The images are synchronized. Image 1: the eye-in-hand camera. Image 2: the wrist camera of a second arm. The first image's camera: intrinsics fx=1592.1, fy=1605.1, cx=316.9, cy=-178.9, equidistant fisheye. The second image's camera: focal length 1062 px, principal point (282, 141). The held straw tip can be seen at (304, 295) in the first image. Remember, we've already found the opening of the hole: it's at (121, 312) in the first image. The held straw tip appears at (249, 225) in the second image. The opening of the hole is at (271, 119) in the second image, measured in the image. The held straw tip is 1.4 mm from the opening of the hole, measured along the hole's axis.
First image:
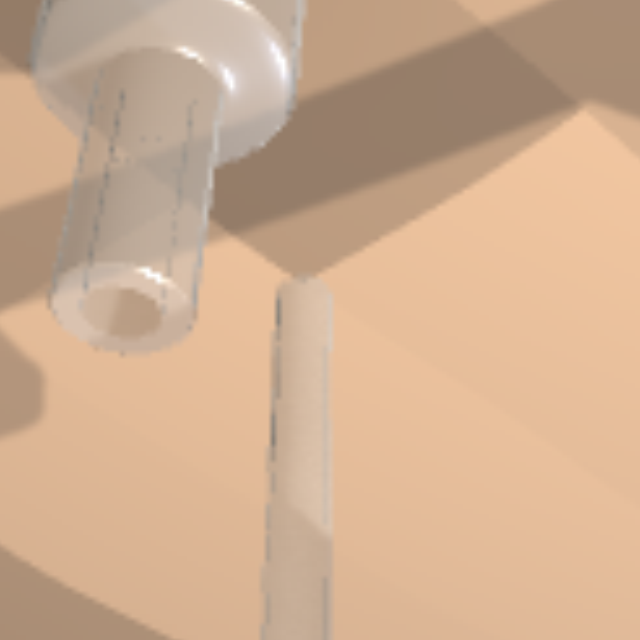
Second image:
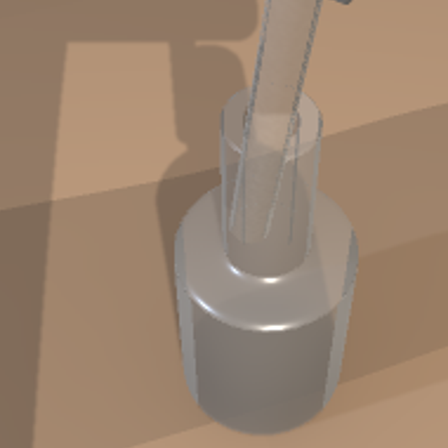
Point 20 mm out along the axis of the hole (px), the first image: (92, 481)
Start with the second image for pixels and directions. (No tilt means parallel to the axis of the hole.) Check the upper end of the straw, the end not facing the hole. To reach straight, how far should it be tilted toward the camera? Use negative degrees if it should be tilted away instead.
-5°
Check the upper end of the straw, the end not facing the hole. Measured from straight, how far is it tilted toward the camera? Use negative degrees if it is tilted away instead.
5°
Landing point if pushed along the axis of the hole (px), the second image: (249, 231)
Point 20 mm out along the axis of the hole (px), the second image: (275, 20)
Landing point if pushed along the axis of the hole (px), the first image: (304, 284)
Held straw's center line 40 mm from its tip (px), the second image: (288, 31)
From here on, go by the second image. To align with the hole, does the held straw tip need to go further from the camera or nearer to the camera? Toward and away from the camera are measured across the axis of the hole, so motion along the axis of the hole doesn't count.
Further
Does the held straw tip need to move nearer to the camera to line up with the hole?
No
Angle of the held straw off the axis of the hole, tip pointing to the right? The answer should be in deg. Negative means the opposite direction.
-5
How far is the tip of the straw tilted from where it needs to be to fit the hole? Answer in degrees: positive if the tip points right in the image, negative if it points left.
-5°
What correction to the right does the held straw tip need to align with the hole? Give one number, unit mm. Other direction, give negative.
2.5
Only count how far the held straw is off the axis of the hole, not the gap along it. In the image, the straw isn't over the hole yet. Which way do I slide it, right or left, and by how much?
Right, 2.5 mm
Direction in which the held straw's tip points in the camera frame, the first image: [0.01, -0.47, 0.88]
